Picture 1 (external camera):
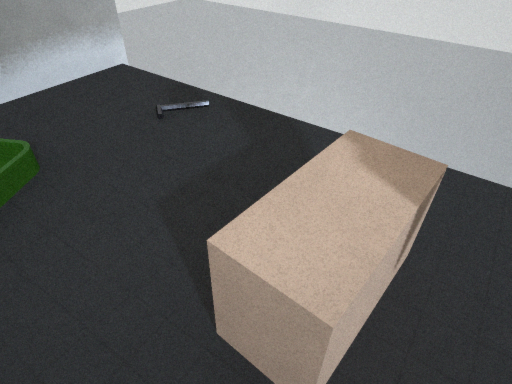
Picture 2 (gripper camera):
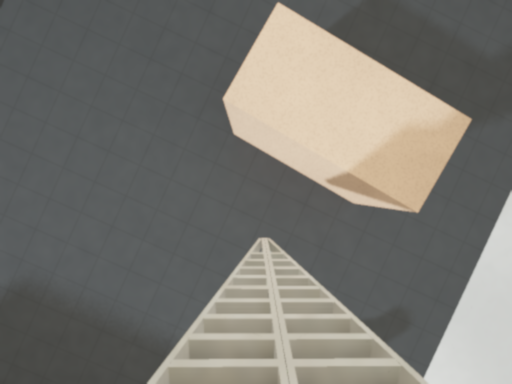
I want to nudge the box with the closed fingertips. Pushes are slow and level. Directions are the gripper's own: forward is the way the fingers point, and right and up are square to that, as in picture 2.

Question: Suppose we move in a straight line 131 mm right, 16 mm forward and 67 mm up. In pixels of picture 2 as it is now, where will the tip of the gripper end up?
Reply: (445, 149)

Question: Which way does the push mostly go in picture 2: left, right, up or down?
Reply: right

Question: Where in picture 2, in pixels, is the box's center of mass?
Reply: (325, 128)

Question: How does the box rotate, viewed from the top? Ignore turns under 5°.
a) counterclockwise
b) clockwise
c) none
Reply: a

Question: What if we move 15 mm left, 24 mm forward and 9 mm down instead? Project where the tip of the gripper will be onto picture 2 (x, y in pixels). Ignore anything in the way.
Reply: (244, 238)

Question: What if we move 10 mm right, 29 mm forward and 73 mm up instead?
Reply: (277, 137)

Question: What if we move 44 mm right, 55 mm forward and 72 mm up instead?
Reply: (312, 139)

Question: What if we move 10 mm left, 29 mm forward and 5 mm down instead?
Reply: (251, 231)
